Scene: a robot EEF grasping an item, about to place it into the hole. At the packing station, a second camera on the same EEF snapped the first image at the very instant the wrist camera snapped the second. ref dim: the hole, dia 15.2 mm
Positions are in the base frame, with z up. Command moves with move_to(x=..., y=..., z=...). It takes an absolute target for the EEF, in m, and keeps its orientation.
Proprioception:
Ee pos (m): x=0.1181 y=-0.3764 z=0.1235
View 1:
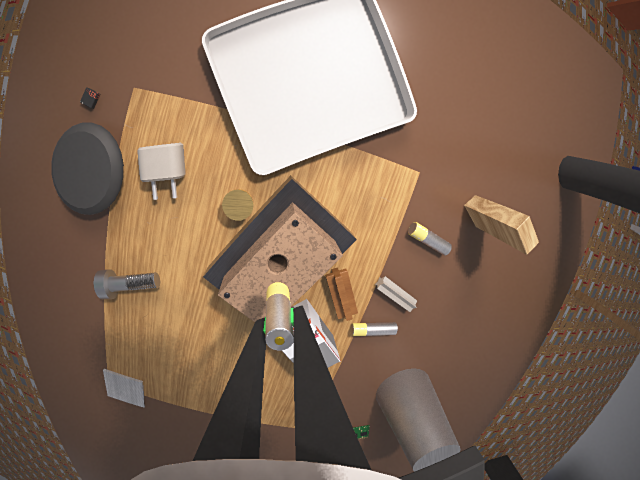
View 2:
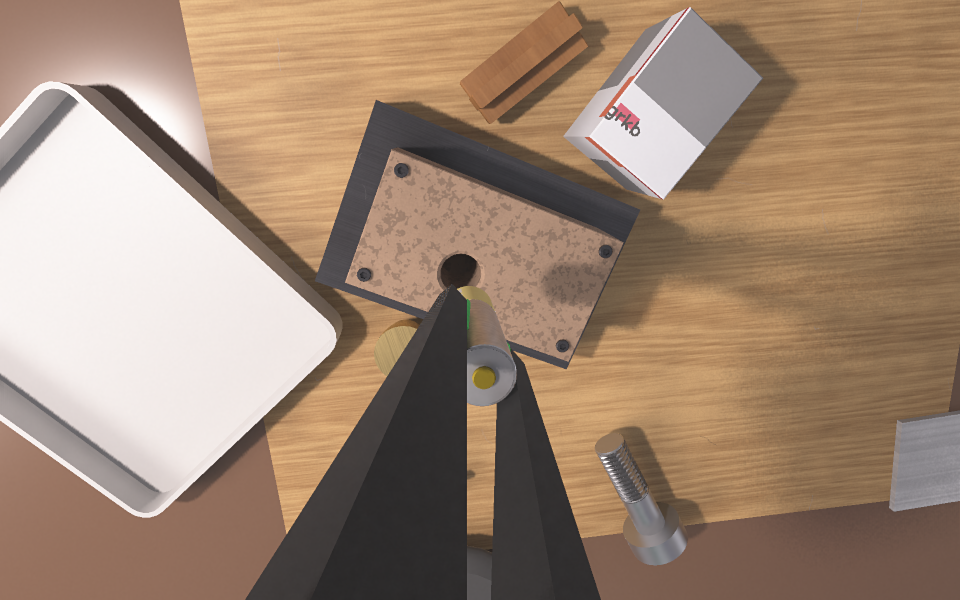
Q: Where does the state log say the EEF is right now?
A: x=0.1181 y=-0.3764 z=0.1235
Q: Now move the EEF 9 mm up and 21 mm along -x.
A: move_to(x=0.0971, y=-0.3764, z=0.1325)
